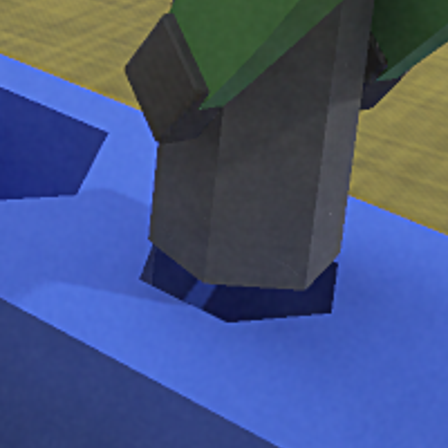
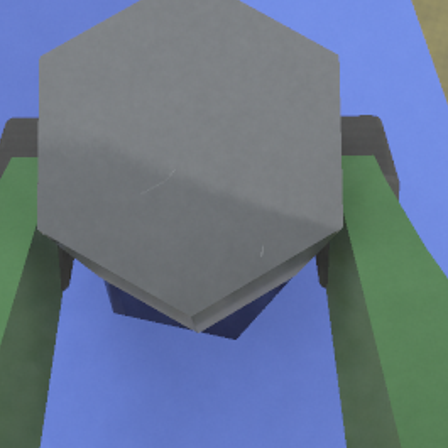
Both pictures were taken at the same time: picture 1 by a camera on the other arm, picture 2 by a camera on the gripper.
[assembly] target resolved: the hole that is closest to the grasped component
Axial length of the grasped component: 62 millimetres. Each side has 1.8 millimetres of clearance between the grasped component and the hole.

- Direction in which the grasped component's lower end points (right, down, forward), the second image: [-0.02, 0.15, 0.99]
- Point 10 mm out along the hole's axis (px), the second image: (197, 212)
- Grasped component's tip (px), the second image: (197, 219)
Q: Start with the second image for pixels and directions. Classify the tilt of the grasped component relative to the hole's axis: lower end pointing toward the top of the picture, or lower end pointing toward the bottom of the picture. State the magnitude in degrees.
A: 0.0°
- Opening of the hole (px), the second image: (198, 221)
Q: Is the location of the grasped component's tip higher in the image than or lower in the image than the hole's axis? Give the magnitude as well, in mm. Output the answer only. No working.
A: 0.3 mm lower
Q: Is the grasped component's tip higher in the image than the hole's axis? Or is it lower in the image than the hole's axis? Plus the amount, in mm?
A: 0.3 mm lower
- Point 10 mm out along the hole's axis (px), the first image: (246, 217)
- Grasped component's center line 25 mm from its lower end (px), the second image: (195, 195)
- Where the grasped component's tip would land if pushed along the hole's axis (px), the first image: (241, 272)
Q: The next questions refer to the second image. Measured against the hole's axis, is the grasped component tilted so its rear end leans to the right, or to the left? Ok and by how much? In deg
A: 0.0°
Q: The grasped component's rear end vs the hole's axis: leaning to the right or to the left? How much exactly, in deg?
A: 0.0°
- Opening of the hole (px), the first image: (240, 271)
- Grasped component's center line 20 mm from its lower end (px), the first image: (257, 137)
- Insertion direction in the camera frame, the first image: [-0.08, 0.96, 0.26]
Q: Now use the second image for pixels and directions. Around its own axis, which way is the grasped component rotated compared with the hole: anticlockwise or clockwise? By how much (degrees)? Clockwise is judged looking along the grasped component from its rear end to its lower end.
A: 17.1° clockwise
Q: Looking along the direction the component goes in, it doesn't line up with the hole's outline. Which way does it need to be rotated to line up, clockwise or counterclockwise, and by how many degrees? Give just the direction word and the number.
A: counterclockwise 17.1
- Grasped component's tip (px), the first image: (244, 246)
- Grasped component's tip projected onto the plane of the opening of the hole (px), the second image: (197, 223)
